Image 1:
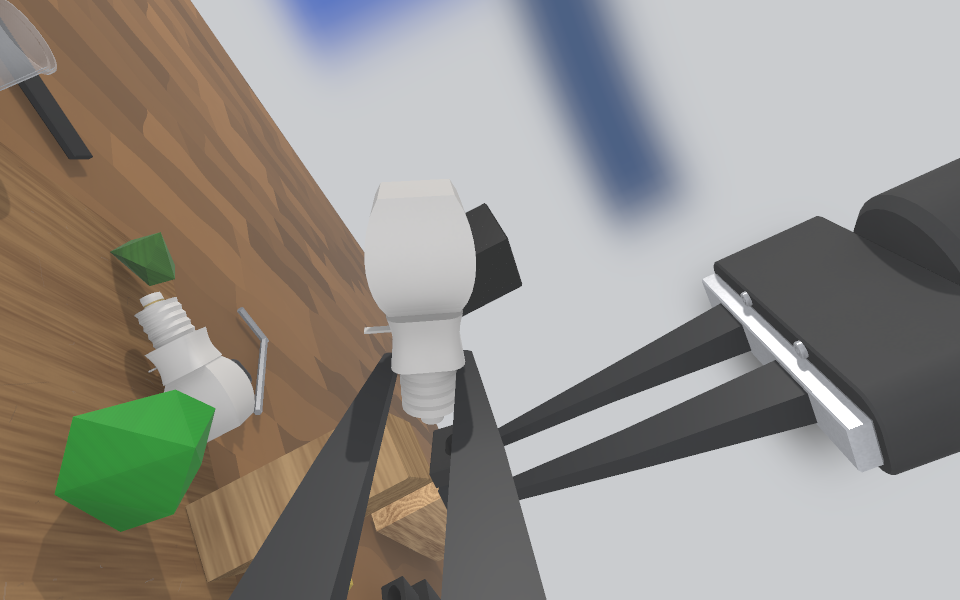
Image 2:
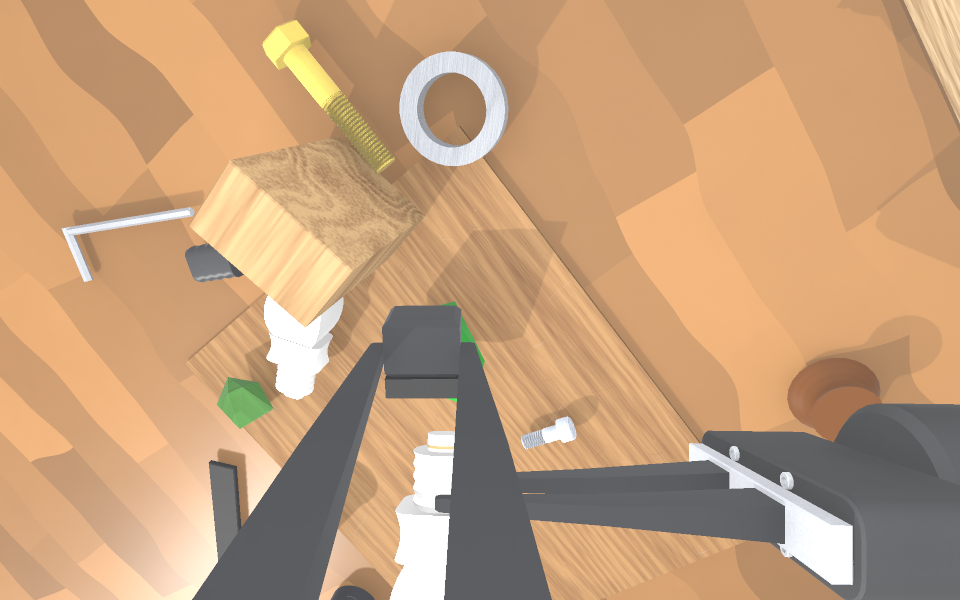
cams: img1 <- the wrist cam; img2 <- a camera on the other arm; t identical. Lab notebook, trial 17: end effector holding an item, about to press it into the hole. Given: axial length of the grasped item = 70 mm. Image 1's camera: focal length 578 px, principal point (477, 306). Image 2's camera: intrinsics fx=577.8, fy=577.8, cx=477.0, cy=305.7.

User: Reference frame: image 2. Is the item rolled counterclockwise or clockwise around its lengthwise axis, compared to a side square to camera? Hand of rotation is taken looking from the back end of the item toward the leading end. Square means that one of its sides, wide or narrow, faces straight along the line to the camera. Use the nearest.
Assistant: counterclockwise
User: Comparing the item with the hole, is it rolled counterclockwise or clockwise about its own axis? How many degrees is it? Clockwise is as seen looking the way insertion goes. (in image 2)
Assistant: counterclockwise, 6 deg
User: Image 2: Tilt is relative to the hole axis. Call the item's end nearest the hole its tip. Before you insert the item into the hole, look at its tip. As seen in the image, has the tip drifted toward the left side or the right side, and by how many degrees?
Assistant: The right side, 2 degrees
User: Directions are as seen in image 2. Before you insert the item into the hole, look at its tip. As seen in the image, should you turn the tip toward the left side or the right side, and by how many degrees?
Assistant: The left side, 2 degrees
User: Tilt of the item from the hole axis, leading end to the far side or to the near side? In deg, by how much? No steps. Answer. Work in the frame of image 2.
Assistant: far side, 18 deg
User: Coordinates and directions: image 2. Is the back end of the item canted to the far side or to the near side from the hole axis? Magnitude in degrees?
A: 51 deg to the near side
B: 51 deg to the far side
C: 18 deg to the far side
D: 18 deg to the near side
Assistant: D
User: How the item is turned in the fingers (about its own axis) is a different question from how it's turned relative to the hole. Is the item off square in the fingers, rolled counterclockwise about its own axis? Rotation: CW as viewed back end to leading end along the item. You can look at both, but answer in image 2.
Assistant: yes
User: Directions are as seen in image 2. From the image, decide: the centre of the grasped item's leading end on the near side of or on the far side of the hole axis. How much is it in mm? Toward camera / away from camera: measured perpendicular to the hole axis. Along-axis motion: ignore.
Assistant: far side, 0.8 mm
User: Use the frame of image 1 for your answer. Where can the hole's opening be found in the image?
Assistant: (456, 443)
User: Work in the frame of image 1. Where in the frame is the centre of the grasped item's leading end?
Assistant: (432, 414)
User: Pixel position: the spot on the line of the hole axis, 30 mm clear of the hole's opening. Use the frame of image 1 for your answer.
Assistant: (421, 368)
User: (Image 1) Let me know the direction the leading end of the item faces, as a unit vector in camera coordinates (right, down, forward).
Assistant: [0.03, 0.92, 0.40]
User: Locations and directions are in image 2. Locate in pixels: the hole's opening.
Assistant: (425, 386)
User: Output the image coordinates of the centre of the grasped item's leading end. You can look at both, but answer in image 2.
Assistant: (445, 433)
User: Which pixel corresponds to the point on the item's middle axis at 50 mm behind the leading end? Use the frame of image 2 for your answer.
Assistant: (443, 590)
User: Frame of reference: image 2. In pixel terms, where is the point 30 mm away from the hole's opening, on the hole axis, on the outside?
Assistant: (428, 470)
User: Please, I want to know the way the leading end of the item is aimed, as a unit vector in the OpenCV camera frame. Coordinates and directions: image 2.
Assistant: [0.01, -1.00, 0.02]
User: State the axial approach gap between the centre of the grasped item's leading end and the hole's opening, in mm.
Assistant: 16.9 mm
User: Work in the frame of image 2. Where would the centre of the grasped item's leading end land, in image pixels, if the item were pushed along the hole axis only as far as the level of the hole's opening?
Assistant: (444, 384)
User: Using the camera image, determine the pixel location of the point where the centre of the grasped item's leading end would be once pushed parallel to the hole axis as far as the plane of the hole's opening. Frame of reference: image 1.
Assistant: (451, 455)
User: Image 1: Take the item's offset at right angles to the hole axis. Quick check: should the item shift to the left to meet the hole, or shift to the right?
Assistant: It should shift to the right.
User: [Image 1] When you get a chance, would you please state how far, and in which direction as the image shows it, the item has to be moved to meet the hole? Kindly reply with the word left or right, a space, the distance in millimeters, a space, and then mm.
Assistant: right 2.9 mm
